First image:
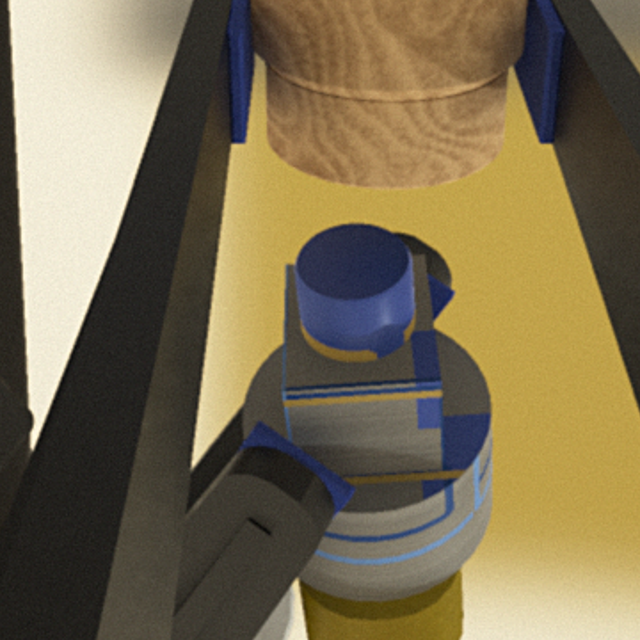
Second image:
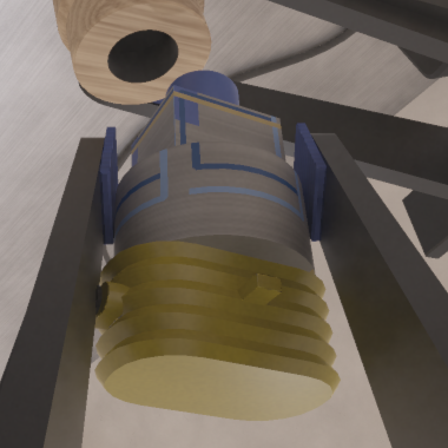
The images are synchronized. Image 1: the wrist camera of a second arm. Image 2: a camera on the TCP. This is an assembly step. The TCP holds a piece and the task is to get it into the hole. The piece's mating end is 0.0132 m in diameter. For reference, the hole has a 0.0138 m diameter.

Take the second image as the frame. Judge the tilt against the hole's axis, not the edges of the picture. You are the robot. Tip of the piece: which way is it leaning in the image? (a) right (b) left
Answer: a
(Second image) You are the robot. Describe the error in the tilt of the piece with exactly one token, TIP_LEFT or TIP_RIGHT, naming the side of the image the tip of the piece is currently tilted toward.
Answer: TIP_RIGHT
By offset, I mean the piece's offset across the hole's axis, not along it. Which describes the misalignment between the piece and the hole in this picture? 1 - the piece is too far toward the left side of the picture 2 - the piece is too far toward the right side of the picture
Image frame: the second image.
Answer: 2
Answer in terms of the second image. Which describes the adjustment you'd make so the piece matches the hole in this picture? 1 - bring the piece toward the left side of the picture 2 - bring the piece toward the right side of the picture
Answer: 1
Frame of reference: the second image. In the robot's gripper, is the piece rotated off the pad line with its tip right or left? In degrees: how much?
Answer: 0°
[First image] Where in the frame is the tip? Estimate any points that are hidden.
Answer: (352, 259)
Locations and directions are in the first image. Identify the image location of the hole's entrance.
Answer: (384, 135)
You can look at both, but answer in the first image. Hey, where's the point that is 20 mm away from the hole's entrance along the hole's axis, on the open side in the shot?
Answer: (381, 286)
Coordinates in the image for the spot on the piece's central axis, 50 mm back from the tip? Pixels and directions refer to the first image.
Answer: (378, 542)
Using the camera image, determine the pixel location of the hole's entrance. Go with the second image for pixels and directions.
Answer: (143, 57)
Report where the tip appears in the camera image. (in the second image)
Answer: (201, 94)
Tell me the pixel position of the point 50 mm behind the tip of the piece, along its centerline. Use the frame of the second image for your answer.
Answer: (217, 355)
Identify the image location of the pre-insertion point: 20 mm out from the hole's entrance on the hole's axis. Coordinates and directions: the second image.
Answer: (165, 136)
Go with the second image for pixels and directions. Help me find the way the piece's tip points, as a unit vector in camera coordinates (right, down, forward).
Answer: [-0.01, -0.80, 0.60]
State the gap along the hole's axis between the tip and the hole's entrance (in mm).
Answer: 11.6 mm
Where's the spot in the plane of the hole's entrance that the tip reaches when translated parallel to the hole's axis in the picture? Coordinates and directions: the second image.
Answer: (187, 50)
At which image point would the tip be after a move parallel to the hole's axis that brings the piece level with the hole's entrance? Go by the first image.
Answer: (353, 165)
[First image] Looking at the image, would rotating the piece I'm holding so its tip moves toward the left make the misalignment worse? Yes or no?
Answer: Yes
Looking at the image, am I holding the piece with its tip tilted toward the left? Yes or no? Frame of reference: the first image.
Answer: Yes
